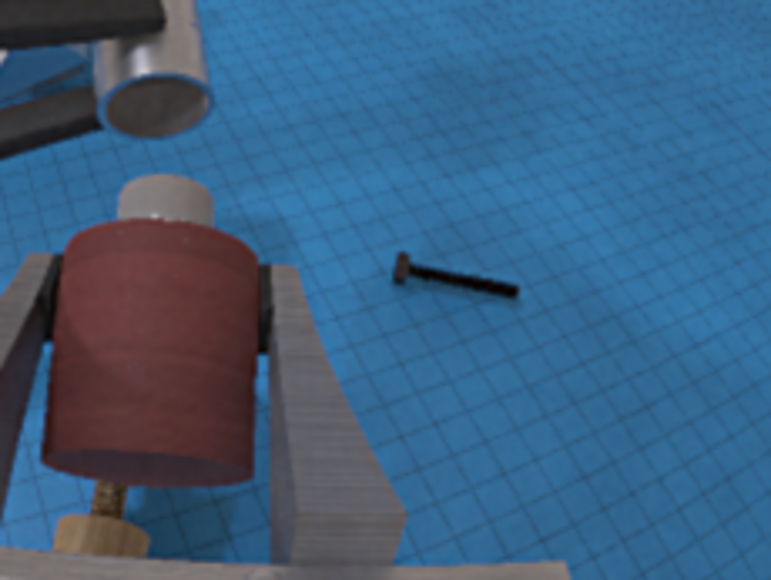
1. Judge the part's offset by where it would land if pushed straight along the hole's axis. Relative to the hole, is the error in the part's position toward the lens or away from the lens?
Away from the lens

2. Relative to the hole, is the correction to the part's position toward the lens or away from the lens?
Toward the lens

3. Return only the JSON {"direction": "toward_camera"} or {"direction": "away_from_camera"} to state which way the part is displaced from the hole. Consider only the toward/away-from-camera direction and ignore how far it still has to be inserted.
{"direction": "away_from_camera"}

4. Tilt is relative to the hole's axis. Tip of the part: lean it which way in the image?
Left
